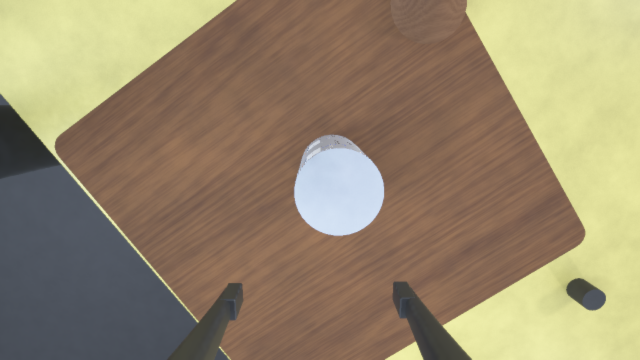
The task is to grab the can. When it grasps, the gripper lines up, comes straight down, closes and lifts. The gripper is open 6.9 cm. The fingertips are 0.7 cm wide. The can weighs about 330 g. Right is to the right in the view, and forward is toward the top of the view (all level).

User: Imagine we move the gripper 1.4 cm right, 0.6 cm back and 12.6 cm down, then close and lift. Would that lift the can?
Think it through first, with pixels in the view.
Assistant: Open fingertips: (291, 219) and (376, 218)
Their height above the table: 9.8 cm
Way in: clear.
The fingers overlap it by 2.4 cm from their tips.
They only catch its edge, so the first finger pushes it aside.
Answer: No

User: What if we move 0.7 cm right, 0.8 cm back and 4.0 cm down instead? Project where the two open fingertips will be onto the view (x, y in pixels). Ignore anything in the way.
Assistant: (270, 268) and (389, 267)

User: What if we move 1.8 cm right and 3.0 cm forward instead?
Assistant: (281, 230) and (436, 229)

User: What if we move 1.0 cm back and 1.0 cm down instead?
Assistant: (248, 300) and (387, 299)
